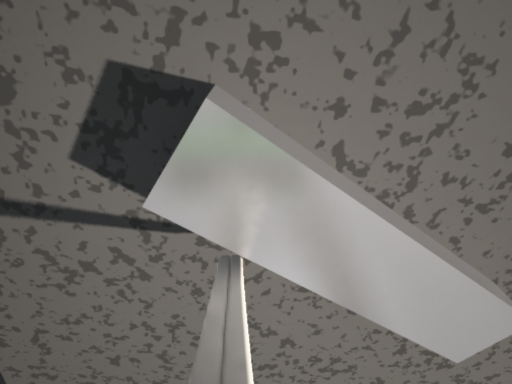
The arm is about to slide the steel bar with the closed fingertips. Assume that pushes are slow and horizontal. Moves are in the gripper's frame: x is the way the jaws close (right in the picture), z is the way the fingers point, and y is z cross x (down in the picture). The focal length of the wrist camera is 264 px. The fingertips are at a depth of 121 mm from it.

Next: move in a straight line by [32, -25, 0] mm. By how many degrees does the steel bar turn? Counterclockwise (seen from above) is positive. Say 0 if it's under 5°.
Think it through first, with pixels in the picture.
The push goes from [230, 258] to [305, 210].
In the picture, it goes mostly right.
The center of mass is at [362, 253]. Projected to the push's height, it's at [364, 257].
The push's line passes above the center of mass.
Pushing right, above the center of mass, turns it clockwise.
Answer: -16
